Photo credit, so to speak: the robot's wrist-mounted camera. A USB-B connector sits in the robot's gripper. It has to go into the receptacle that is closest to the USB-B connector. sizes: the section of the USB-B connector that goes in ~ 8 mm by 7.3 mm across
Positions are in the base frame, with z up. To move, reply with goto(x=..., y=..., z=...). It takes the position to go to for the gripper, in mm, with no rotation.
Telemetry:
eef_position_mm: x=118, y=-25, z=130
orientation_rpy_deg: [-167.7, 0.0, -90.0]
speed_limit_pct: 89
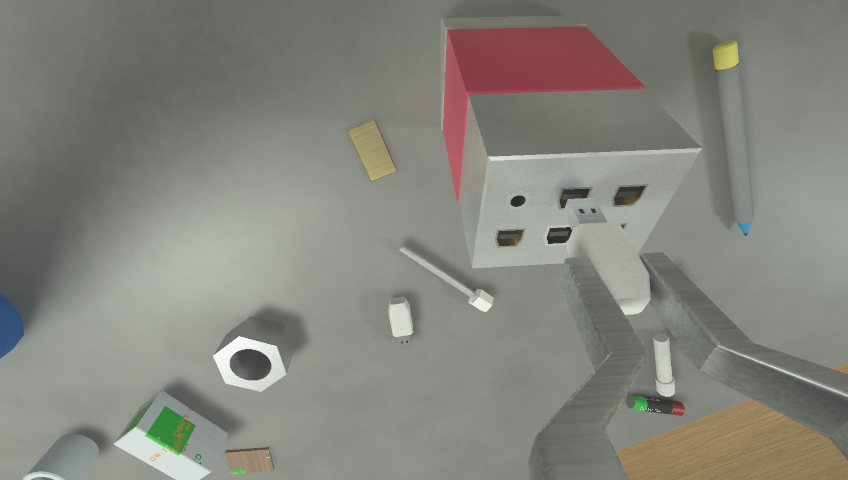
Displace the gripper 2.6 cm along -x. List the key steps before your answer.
Now at x=118, y=-25, z=130
Move by x=-26, y=0, z=0
x: 118 - 26 = 92
y: -25 + 0 = -25
z: 130 + 0 = 130
=> goto(x=92, y=-25, z=130)
